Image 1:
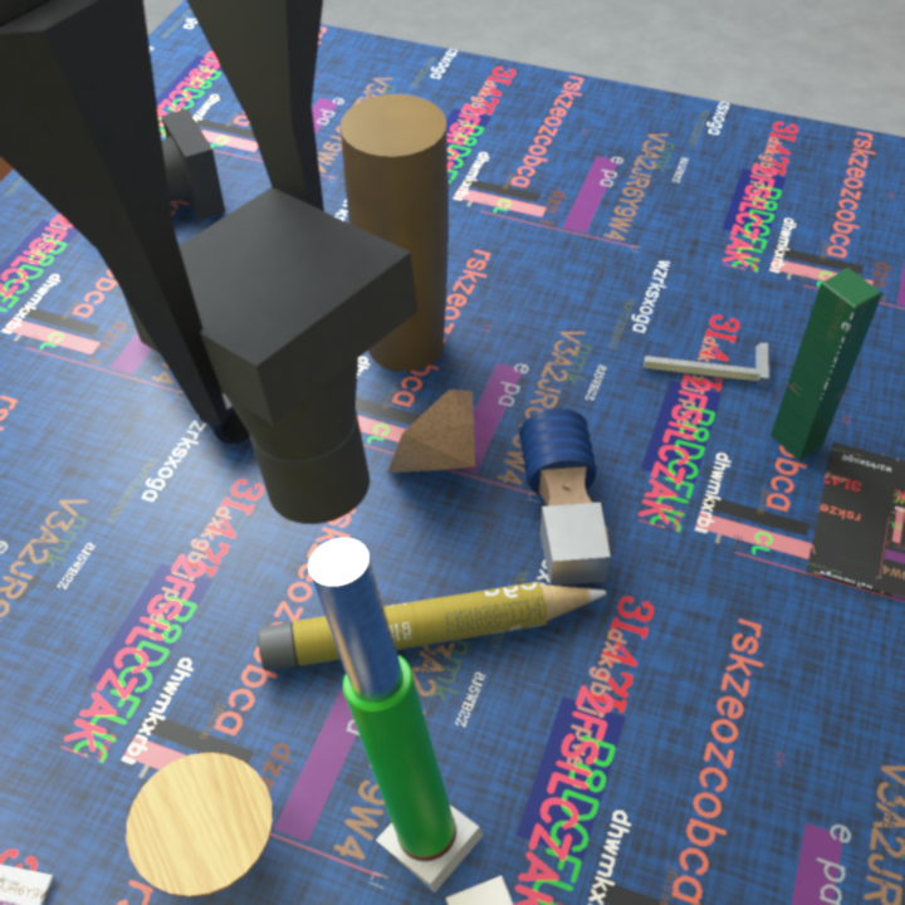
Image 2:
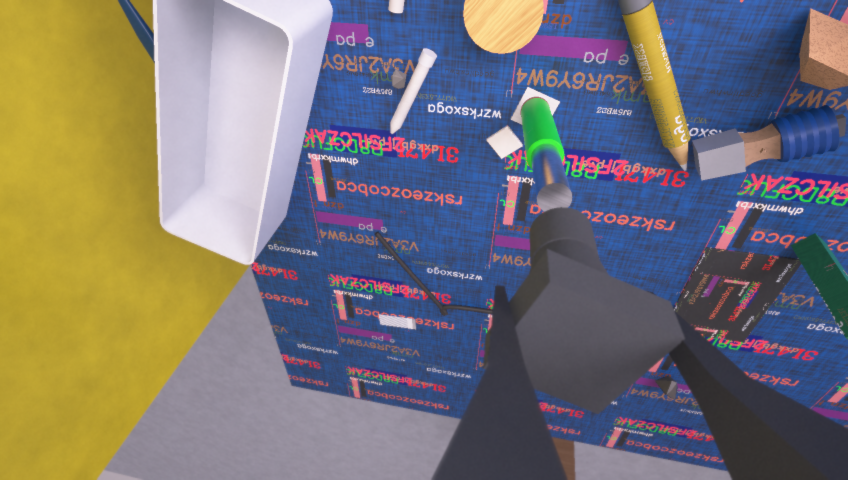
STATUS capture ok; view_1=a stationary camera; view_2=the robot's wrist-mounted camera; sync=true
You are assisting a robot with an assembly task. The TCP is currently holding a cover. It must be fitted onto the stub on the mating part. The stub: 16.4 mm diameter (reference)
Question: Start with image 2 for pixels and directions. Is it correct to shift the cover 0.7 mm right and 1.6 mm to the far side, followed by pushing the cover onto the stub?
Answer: Not yet. That move goes the wrong way. Tilt the cover's rear end 2° right and 3° to the near side, pivoting on its leading end. Shift the cover 0.7 mm right and 1.6 mm to the near side. Then guide it straight on.
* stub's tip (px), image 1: [338, 561]
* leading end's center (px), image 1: [319, 485]
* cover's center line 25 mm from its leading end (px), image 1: [301, 414]
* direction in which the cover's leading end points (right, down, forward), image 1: [0.09, 0.69, 0.72]
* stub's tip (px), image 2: [554, 198]
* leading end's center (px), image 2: [560, 232]
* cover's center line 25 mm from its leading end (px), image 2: [565, 269]
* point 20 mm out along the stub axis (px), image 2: [558, 218]
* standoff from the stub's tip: 30.1 mm
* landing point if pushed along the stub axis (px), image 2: [553, 201]
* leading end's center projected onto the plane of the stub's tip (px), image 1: [344, 562]
